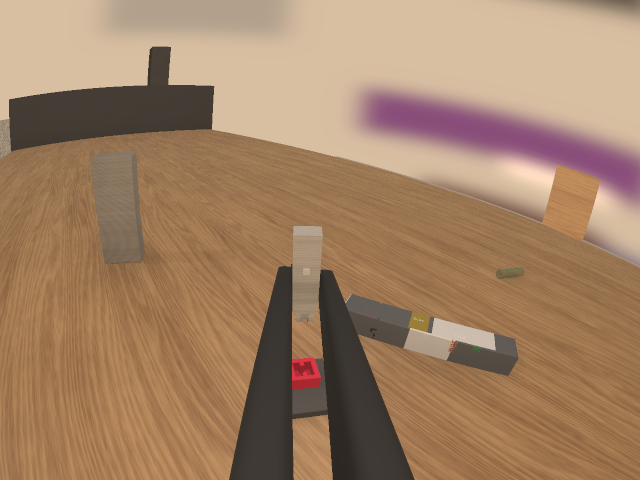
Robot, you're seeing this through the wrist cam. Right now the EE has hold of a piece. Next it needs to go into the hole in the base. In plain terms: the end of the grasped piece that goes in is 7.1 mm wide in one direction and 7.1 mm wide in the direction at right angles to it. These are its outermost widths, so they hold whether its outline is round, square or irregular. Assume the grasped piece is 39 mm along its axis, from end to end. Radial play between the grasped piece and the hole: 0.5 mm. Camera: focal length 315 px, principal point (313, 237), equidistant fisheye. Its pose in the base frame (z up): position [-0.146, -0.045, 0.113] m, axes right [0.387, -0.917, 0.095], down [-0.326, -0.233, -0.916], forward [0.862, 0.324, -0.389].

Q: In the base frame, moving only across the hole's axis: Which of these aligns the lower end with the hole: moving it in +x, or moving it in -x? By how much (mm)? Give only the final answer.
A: -x, 2.8 mm
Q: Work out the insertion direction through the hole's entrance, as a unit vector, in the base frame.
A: [0.00, 0.00, -1.00]
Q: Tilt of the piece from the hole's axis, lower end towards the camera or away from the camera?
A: away
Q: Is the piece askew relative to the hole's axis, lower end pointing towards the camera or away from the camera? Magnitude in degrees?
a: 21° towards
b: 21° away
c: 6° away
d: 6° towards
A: c
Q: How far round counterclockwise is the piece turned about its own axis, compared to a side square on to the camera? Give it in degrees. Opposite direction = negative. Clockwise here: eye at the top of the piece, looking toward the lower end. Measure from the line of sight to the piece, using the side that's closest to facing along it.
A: 3
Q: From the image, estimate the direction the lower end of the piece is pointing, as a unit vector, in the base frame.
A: [0.12, 0.00, -0.99]
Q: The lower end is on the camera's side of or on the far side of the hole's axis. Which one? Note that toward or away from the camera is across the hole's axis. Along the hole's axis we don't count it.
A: far side
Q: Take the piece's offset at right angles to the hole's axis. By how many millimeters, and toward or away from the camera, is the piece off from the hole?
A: 3.7 mm away from the camera.
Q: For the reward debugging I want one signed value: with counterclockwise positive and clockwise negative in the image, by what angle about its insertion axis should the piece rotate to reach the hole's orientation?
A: 10°
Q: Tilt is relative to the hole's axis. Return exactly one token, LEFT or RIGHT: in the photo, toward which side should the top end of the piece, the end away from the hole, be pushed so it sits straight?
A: RIGHT
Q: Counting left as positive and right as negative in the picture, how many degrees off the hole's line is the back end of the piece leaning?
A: 2°
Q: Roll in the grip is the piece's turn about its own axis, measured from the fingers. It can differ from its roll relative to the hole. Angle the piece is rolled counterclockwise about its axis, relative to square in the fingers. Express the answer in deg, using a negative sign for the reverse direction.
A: 0
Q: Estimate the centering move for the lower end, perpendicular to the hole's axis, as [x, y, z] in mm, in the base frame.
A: [-2.8, -3.0, 0.0]
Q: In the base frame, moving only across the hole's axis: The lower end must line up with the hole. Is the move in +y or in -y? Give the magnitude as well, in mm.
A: -y, 3.0 mm
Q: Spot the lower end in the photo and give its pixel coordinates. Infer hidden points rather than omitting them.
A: (304, 317)
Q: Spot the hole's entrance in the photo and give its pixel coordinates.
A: (303, 368)
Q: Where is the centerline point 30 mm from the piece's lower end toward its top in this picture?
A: (306, 253)
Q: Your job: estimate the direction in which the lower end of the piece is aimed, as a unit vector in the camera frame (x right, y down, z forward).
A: [-0.05, 0.87, 0.49]
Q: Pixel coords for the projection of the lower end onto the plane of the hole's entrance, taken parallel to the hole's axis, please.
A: (299, 362)
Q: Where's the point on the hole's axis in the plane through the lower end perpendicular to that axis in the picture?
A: (308, 324)
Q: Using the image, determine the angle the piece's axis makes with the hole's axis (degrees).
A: 7°
